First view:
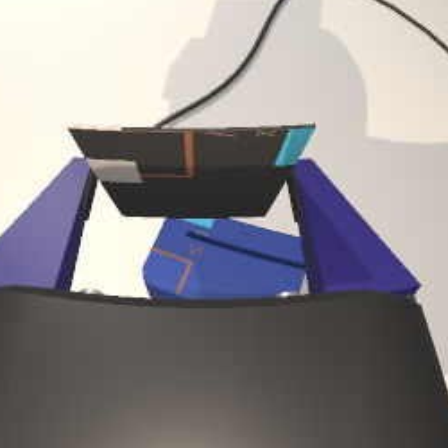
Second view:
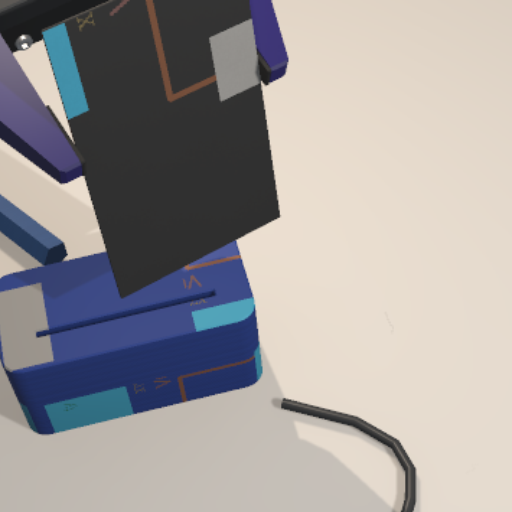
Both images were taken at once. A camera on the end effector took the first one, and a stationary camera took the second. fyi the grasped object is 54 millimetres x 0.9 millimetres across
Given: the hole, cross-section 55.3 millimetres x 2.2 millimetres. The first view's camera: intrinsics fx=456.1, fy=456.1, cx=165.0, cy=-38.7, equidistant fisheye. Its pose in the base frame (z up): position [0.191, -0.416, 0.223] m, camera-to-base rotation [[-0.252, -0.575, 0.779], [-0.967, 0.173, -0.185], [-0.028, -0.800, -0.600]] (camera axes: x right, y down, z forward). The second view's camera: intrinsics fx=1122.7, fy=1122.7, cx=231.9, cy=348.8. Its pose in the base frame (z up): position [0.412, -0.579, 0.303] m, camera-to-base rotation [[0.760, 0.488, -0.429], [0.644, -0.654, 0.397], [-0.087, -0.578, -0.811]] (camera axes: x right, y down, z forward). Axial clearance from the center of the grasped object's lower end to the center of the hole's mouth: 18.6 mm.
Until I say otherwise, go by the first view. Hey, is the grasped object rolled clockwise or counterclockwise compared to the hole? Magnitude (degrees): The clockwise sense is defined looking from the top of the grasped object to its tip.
19° counterclockwise
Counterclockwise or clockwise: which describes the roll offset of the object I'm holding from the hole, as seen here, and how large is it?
Counterclockwise, 19°.
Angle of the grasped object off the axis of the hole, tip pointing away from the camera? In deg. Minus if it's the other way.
8
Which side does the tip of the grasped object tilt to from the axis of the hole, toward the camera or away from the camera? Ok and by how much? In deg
8° away
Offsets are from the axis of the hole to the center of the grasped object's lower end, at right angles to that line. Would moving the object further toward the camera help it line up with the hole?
Yes
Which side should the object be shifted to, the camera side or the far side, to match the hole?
The camera side, 3.7 mm.
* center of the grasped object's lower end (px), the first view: (193, 217)
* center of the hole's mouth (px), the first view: (251, 253)
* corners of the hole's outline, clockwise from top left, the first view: (188, 231), (316, 266), (315, 271), (186, 235)
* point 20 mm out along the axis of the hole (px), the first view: (258, 238)
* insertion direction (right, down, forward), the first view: [0.03, 0.80, 0.60]
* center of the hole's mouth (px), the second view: (125, 313)
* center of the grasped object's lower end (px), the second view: (202, 256)
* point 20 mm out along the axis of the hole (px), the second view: (114, 271)
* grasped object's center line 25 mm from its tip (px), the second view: (187, 189)
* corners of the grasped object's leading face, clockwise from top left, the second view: (124, 295), (274, 218), (276, 219), (126, 297)
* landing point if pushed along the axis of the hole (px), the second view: (208, 296)
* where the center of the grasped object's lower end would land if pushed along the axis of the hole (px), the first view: (192, 232)
